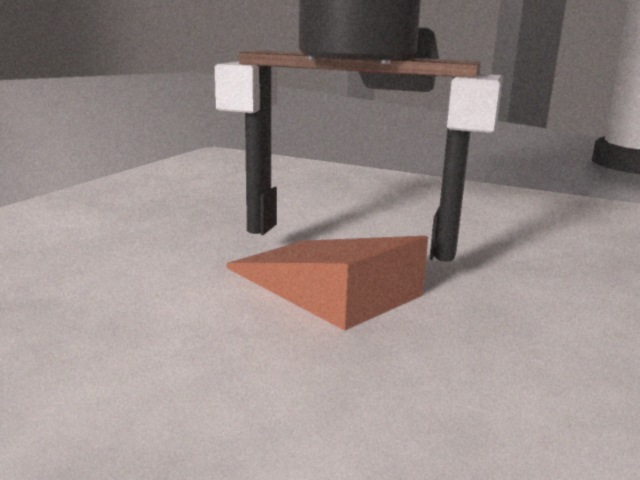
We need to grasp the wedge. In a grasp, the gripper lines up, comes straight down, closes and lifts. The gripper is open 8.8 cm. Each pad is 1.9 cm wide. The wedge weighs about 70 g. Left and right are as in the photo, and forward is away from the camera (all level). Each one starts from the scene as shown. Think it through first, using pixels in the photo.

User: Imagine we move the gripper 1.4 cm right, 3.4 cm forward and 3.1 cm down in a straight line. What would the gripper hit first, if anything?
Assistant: Path of the gripper's tip: (347, 241) to (366, 270)
Height above the table: 1.3 cm to -1.7 cm
After 2.2 cm, a finger hits the table at (441, 261).
Answer: The table

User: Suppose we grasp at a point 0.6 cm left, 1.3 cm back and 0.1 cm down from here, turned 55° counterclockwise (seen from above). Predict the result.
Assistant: Open fingertips: (263, 270) and (401, 235)
Their height above the table: 1.3 cm
Way in: clear.
The fingers overlap it by 0.7 cm from their tips.
Width at the pads: 5.2 cm
Once gripped, the pads press on it head-on.
Weight: about 70 g
Center of mass: (338, 269), 1.3 cm horizontally from the middle of where it's gripped
The pads can hold that.
Answer: It's held firmly, and lifts cleanly.
